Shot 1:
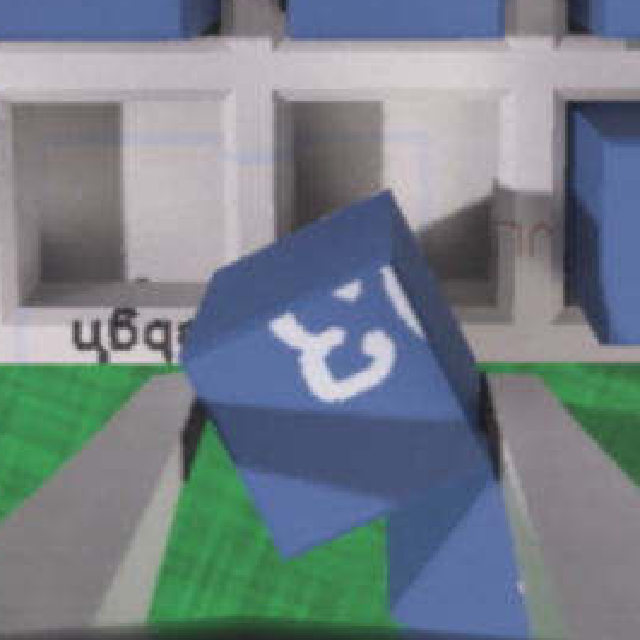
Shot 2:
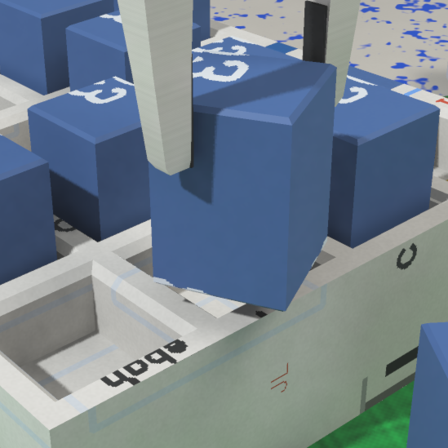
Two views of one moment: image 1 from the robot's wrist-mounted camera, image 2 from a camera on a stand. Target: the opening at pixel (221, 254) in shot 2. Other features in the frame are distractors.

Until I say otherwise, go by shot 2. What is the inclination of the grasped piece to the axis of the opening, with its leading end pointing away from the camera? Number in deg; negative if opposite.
0

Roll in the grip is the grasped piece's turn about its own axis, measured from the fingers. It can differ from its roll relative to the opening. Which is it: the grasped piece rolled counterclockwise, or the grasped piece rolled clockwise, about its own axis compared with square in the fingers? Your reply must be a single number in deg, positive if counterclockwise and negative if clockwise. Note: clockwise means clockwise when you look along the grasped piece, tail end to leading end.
26

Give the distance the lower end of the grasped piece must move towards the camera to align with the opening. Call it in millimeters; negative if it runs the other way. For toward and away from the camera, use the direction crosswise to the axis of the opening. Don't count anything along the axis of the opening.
-14.2

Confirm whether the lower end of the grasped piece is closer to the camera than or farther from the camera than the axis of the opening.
closer

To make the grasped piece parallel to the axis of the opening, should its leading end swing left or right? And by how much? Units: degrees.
0°

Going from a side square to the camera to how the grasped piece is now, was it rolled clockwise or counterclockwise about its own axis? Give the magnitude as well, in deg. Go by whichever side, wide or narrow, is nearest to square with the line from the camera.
20° clockwise

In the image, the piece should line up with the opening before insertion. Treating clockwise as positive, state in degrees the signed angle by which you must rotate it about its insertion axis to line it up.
+26°
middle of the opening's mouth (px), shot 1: x=394, y=207
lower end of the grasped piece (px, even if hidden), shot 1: x=345, y=312
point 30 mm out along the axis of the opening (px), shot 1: x=398, y=260
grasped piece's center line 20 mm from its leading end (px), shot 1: x=341, y=358
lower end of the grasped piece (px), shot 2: x=241, y=264
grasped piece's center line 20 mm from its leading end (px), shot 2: x=242, y=175
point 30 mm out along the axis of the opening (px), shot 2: x=221, y=126
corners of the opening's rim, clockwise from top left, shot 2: x=124, y=251, x=224, y=206, x=322, y=256, x=217, y=310
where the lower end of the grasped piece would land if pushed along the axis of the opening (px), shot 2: x=241, y=291
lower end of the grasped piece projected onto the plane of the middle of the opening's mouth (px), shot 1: x=345, y=300

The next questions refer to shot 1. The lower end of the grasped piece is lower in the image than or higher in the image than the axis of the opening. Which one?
lower

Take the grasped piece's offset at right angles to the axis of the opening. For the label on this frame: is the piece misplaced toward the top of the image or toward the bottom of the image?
Bottom
